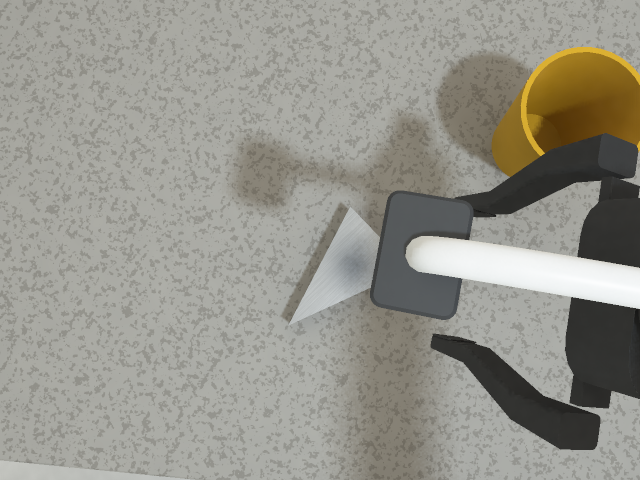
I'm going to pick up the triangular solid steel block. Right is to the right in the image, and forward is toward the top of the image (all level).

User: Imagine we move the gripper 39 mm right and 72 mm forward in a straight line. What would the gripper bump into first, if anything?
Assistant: The cup
